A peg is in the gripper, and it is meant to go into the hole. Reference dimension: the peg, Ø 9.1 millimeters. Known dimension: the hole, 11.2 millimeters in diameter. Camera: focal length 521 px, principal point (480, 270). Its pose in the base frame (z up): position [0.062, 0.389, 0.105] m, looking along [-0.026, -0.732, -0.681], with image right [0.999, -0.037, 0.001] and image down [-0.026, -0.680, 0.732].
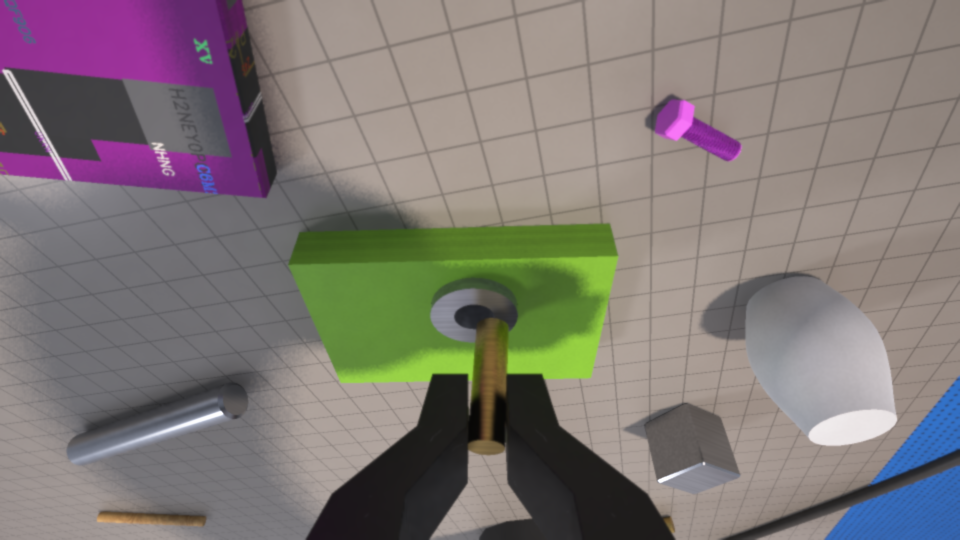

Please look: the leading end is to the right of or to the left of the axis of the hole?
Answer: Right
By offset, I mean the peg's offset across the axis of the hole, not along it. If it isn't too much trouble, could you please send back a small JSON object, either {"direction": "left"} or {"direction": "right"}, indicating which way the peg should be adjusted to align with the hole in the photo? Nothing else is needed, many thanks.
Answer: {"direction": "left"}
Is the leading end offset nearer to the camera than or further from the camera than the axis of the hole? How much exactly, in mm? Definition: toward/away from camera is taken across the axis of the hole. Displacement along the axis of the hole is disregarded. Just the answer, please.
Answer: Further, 3 mm
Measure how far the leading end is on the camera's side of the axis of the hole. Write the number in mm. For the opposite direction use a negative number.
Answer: -3
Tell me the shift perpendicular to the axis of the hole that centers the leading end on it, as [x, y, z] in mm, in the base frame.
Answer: [-5.0, 2.7, 0.0]
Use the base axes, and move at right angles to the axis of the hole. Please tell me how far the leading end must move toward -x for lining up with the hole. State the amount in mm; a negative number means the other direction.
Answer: 5
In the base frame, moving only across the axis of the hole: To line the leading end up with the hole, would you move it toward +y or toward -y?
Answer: +y
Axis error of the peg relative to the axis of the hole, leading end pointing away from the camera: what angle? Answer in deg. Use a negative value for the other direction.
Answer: -3
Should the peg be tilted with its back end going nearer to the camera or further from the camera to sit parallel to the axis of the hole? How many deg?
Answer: Nearer, 3°
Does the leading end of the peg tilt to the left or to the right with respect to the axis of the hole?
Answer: Right
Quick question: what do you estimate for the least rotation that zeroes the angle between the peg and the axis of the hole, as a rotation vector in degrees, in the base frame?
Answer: [-3, 4, 0]
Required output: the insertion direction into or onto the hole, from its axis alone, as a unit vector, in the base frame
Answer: [0.00, 0.00, -1.00]
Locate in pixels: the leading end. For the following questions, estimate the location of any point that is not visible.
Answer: (492, 327)
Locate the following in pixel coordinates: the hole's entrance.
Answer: (474, 317)
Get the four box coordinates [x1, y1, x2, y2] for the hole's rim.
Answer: [454, 304, 494, 329]
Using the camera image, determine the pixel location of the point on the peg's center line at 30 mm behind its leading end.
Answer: (486, 431)
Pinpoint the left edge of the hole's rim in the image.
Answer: (454, 317)
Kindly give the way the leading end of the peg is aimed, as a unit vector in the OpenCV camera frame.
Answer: [0.06, -0.76, 0.65]
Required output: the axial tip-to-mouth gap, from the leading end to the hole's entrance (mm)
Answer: 2 mm
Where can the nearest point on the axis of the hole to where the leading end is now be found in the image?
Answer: (474, 322)
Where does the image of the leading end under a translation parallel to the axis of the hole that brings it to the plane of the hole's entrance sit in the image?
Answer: (492, 322)
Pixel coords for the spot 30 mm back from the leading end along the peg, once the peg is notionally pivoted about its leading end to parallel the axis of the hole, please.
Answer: (494, 428)
